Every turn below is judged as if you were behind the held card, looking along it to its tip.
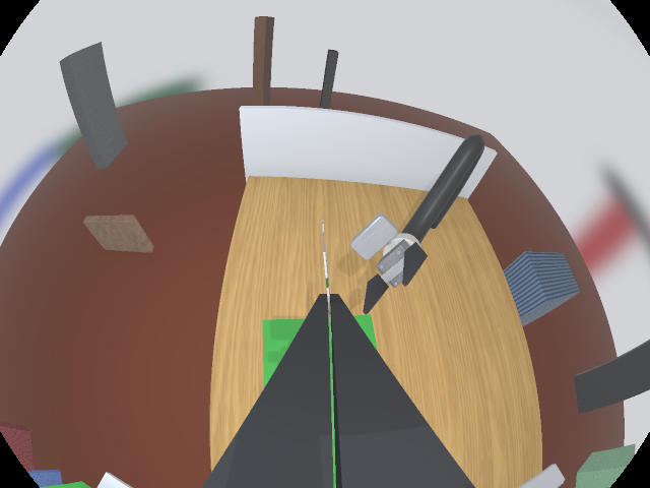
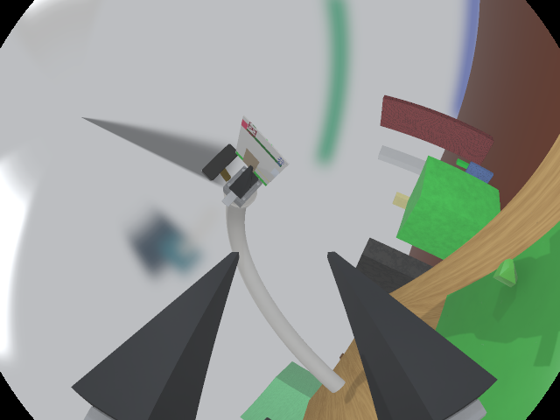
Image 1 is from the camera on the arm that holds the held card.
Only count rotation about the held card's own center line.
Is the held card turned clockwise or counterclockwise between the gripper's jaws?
counterclockwise
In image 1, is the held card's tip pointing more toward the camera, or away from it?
away
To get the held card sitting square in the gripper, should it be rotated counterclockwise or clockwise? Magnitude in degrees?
clockwise, 5.0°
